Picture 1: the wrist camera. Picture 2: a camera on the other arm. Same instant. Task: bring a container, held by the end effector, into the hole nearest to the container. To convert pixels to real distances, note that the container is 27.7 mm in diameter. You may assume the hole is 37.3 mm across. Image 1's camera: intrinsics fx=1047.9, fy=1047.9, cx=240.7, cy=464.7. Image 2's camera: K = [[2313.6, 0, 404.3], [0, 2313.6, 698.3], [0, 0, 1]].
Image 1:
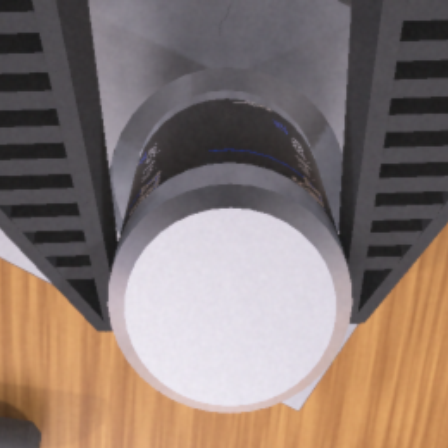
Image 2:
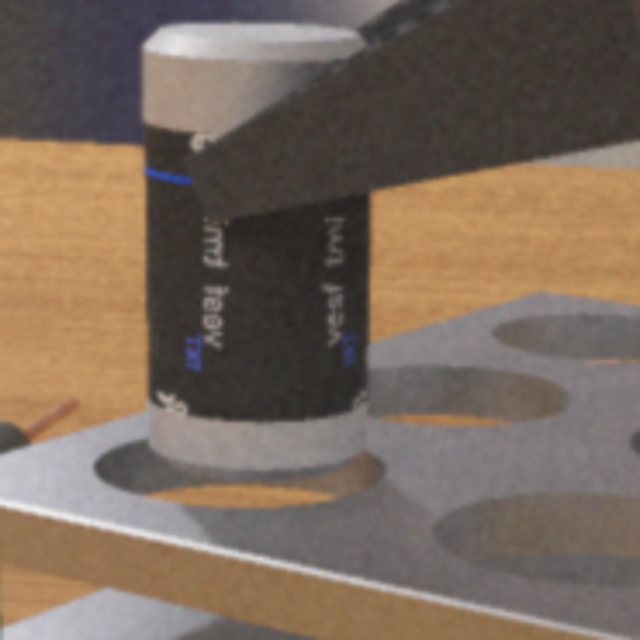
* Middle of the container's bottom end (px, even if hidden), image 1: [226, 180]
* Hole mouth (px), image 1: [228, 192]
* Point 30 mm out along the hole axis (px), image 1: [230, 258]
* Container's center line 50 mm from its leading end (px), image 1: [230, 305]
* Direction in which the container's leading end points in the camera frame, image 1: [-0.02, -0.51, 0.86]
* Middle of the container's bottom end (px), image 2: [257, 456]
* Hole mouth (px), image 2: [240, 466]
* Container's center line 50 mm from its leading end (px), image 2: [259, 49]
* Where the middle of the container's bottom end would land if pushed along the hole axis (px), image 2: [257, 466]
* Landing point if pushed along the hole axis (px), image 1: [226, 178]

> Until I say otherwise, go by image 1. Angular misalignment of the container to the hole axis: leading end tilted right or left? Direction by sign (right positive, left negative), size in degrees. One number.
0

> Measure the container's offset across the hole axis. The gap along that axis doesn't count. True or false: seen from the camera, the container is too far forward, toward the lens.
True

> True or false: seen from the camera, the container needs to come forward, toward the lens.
False

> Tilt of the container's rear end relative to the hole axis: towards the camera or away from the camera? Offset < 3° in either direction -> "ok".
ok
